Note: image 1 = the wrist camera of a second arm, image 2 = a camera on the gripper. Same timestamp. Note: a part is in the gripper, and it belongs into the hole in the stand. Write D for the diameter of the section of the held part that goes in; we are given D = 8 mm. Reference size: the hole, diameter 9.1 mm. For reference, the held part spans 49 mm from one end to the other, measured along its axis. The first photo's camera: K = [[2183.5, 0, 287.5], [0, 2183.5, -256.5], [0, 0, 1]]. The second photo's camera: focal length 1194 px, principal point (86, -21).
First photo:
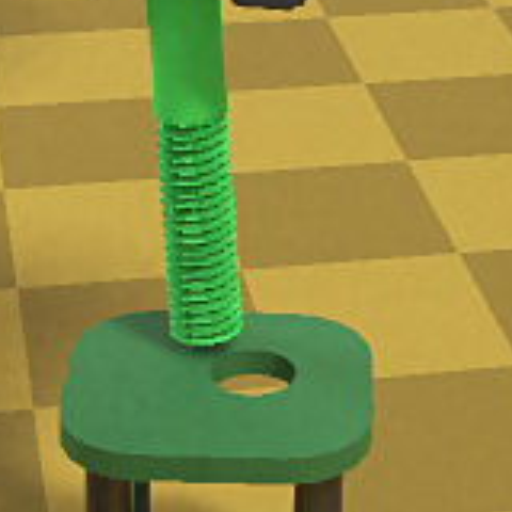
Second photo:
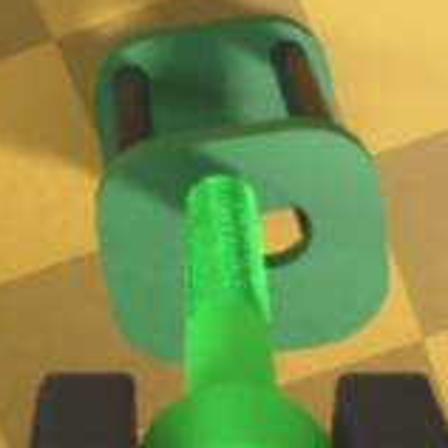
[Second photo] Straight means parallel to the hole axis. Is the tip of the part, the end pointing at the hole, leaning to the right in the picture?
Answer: Yes

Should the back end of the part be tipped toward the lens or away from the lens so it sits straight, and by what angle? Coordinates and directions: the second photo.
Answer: Away from the lens, 5°

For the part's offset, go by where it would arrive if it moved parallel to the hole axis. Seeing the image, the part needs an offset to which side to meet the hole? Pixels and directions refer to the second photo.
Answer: The right

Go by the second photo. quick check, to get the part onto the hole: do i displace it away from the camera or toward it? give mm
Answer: away from the camera, 6 mm
